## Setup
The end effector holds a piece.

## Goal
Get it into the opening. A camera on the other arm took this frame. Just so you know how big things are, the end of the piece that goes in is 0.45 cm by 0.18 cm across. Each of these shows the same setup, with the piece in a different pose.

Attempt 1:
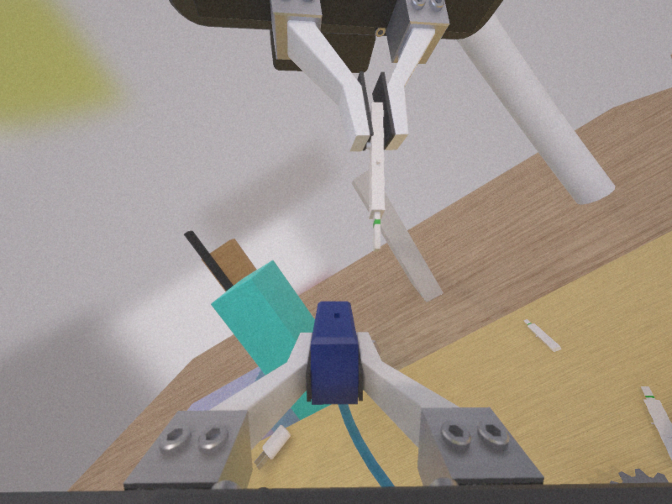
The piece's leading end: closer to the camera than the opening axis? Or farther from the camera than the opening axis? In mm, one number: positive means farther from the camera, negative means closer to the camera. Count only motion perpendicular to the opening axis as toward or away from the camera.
-11.5
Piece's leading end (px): [376, 250]
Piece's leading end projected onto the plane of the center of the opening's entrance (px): [375, 329]

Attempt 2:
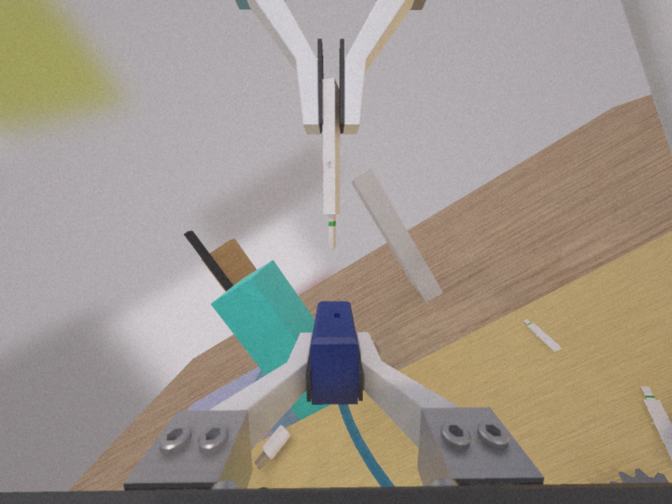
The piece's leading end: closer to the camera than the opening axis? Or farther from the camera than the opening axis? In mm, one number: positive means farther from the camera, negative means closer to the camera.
-1.9
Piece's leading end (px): [332, 248]
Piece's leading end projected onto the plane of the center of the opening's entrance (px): [332, 317]

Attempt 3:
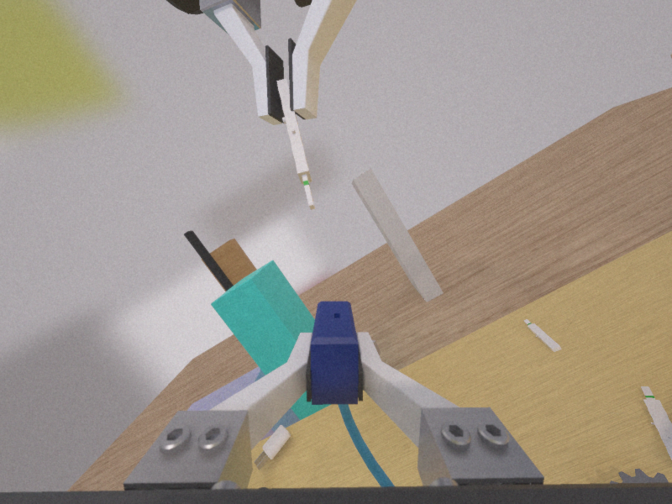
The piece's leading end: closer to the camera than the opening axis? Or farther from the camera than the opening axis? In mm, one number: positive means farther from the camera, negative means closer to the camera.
0.6
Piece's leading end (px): [312, 207]
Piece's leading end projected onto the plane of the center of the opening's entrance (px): [314, 315]

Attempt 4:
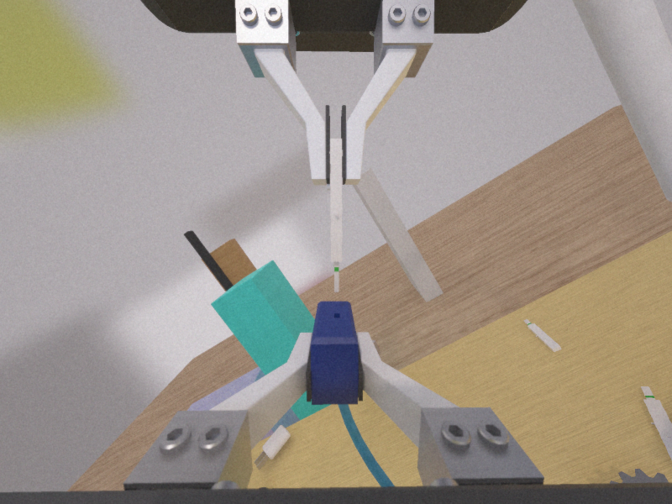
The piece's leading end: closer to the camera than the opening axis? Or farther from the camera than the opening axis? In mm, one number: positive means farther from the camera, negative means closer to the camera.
1.6
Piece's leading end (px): [336, 290]
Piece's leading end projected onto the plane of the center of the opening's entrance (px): [336, 314]

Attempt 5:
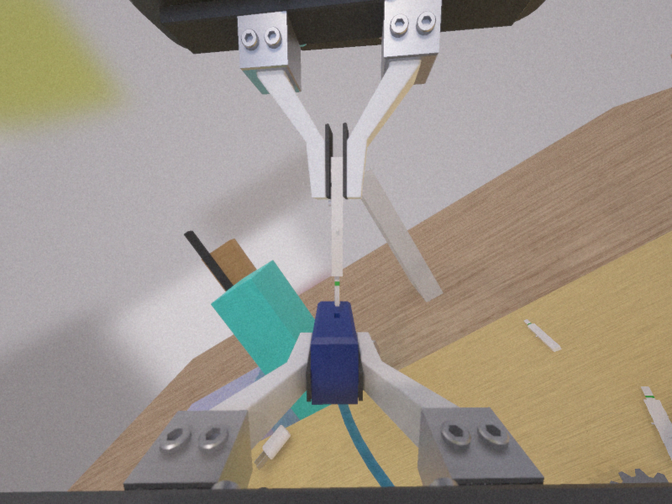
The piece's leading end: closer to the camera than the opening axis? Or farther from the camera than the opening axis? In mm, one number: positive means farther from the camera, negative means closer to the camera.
2.1
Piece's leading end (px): [337, 304]
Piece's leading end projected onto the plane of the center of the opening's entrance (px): [337, 313]

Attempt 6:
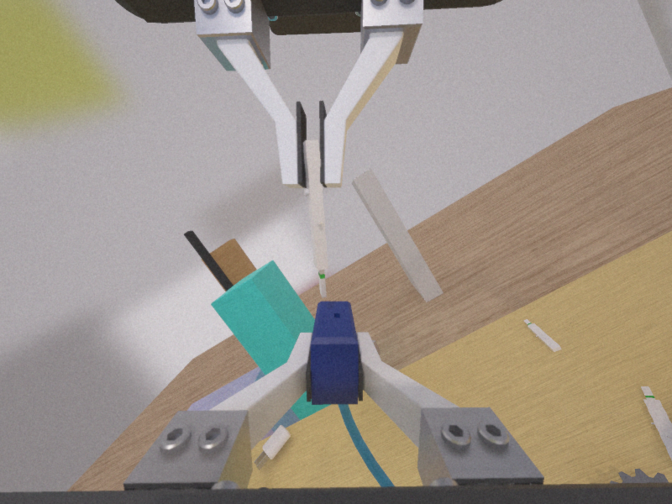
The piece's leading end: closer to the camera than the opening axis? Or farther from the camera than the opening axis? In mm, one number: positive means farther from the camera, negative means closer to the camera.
1.3
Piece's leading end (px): [323, 295]
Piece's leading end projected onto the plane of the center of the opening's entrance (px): [323, 314]

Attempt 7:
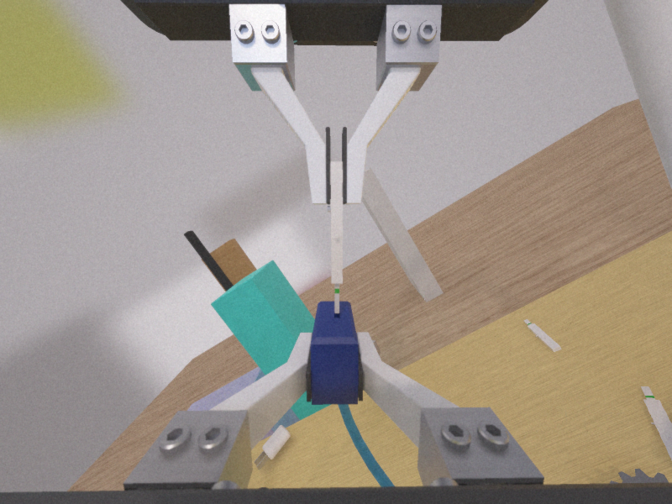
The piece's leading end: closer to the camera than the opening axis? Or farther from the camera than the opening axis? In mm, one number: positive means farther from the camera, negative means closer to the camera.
0.0
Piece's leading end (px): [337, 311]
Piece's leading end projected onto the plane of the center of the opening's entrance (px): [337, 315]

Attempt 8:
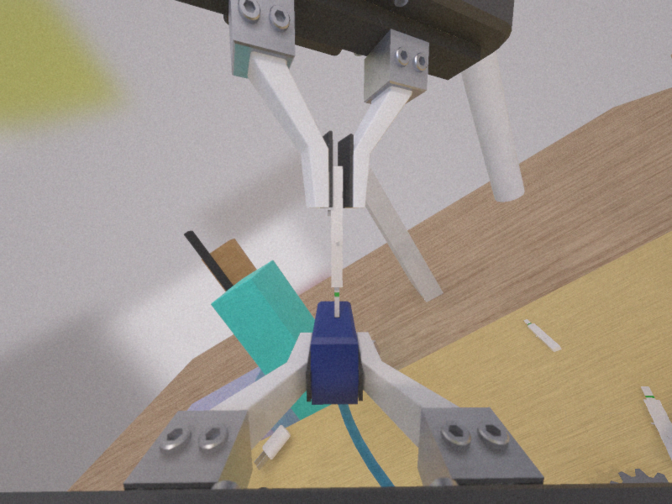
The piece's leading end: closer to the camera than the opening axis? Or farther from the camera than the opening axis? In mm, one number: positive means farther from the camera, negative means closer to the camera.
0.1
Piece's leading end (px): [336, 315]
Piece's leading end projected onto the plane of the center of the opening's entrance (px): [336, 315]
